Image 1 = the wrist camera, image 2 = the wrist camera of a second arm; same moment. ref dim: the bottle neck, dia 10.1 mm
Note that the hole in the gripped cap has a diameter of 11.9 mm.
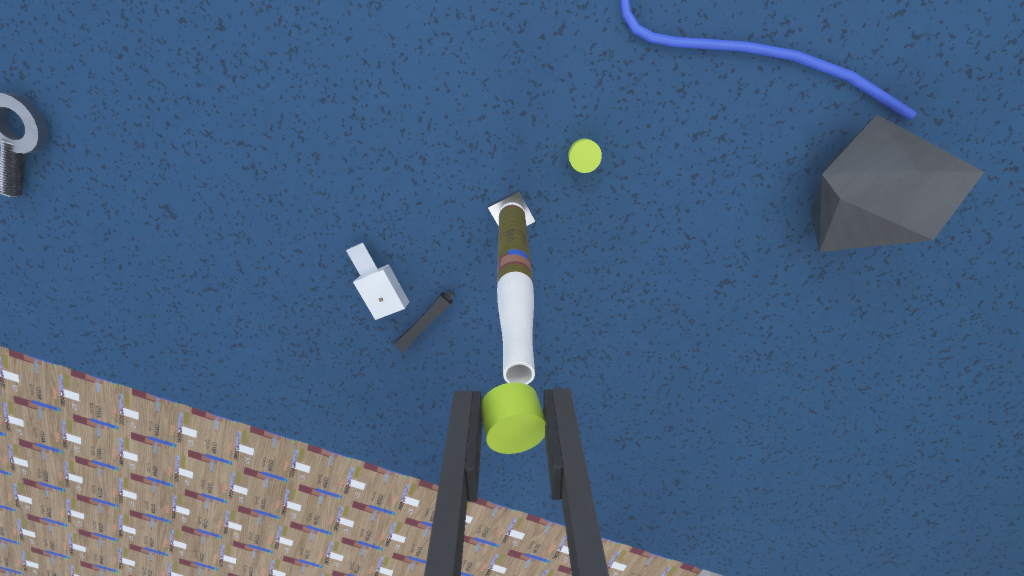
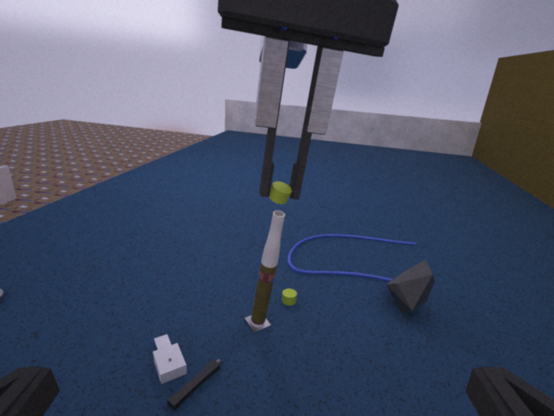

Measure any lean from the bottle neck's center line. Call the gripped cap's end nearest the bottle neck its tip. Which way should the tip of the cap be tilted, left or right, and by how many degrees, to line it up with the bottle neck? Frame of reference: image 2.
Right, 11 degrees

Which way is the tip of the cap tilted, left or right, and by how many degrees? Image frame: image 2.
Left, 11 degrees

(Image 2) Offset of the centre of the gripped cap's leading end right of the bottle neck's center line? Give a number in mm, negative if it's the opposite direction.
-3.7

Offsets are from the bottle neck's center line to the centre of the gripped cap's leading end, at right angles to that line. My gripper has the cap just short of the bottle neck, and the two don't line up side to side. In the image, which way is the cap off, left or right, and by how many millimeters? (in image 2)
Left, 3.7 mm

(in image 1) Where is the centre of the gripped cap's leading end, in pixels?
[509, 402]

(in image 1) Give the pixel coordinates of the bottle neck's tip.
[519, 374]

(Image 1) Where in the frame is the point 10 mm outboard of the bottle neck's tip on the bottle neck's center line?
[520, 397]

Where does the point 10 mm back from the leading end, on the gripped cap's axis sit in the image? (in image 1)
[516, 430]

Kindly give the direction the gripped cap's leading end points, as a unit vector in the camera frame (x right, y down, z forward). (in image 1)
[-0.20, -0.57, 0.80]

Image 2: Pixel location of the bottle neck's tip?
[279, 213]

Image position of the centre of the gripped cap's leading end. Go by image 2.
[277, 198]

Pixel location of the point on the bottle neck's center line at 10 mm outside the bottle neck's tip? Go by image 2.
[281, 203]

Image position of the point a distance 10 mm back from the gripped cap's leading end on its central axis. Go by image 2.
[281, 188]

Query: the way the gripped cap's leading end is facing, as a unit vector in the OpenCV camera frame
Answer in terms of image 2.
[-0.36, 0.78, 0.52]

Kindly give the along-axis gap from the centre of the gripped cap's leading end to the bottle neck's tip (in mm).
13.6

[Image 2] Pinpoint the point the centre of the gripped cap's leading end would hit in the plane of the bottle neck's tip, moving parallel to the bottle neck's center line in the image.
[274, 212]

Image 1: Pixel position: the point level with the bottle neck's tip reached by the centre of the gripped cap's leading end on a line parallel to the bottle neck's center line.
[508, 370]

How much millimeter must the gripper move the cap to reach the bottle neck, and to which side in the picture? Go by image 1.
3.3 mm to the right

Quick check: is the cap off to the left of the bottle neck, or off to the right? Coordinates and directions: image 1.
It's off to the left.
